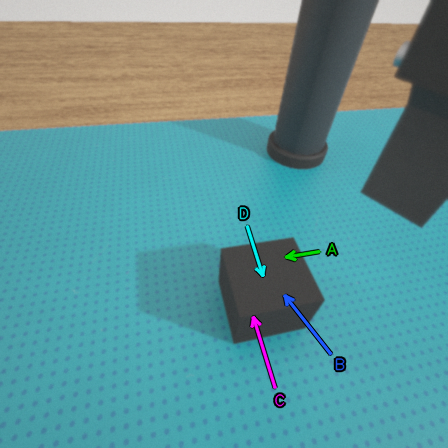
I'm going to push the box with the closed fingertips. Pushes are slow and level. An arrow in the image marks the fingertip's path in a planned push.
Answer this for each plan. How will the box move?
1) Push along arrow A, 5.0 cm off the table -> It slides, and turns counterclockwise by about 20° (seen from above).
